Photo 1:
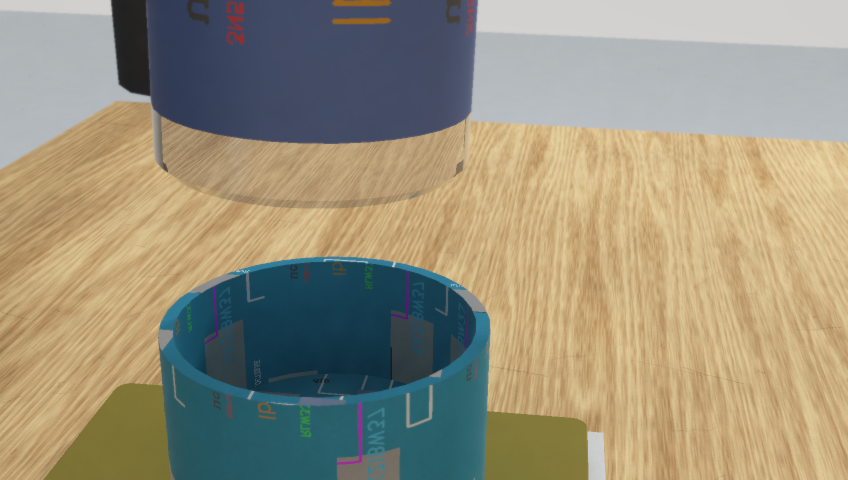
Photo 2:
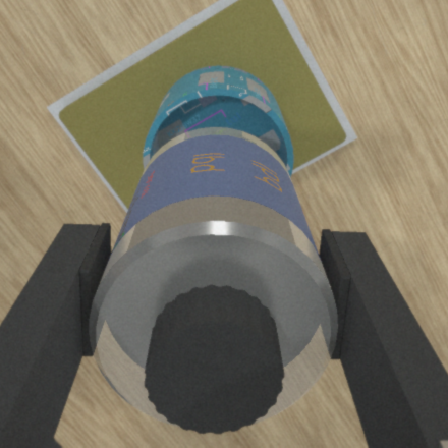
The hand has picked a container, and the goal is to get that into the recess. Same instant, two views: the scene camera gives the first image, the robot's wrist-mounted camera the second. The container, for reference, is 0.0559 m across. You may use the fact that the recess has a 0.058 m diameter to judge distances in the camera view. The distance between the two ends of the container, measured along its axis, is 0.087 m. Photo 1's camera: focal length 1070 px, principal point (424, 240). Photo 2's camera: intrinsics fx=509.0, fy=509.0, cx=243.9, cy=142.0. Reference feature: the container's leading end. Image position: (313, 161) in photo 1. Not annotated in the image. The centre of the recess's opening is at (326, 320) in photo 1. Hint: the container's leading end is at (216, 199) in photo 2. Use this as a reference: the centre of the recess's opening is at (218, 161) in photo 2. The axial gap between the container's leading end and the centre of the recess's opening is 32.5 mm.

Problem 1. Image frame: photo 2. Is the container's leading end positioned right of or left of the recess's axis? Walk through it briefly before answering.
Leading end at (216, 199), recess at (218, 161)
Gap along the axis ≈ 32.5 mm
Pushed straight in, it lands at (217, 165)
Its miss has a component of 1.5 px left
Scale that way ≈ 2.38 px/mm
Offset = 1.5 / 2.38 = 0.6 mm
Final answer: Left

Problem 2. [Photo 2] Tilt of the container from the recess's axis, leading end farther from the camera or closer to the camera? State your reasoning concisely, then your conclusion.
Leading end at (216, 199)
50 mm back along its center line: (215, 276)
If it were straight, that would be at (213, 282)
The difference has a component of 5.5 px closer to the camera
At about 3.17 px/mm, that's 5.5 / 3.17 = 1.7 mm
Its rear end leans asin(1.7 / 50) = 2° that way, so its leading end points farther from the camera
Final answer: Farther

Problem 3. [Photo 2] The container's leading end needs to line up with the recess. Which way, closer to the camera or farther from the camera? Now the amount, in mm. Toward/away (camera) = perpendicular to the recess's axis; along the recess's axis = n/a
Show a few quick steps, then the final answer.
Photo 2: leading end at (216, 199), recess at (218, 161)
Photo 1: leading end at (313, 161), recess at (326, 320)
Let g be the gap along the axis, d the offset away from photo 2's camera, and s the offset to the right in photo 2
s ≈ -0.7 mm
In photo 2 it looks 13.7 mm out along the axis: 0.37 g + 0.93 d = 13.7
In photo 1 it looks 28.8 mm out along the axis: 0.9 g - 0.31 d - 0.32 s = 28.8
Solving: g = 32.4 mm, d = 1.8 mm
Final answer: Closer, 1.8 mm

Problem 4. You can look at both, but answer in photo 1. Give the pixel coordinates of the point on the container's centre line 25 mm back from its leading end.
(314, 22)

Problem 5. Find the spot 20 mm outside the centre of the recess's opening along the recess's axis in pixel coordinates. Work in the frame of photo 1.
(324, 224)

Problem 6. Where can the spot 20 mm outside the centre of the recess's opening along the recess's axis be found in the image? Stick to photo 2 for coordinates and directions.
(218, 181)

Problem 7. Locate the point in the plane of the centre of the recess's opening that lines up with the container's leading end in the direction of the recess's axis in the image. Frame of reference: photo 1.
(317, 322)

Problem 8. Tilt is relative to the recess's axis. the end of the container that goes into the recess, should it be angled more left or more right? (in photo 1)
right

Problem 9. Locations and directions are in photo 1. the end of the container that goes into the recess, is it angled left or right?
left

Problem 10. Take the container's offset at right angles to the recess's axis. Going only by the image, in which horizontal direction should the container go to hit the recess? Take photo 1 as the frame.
Rightward

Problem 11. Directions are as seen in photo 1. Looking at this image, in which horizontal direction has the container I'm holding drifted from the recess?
To the left.
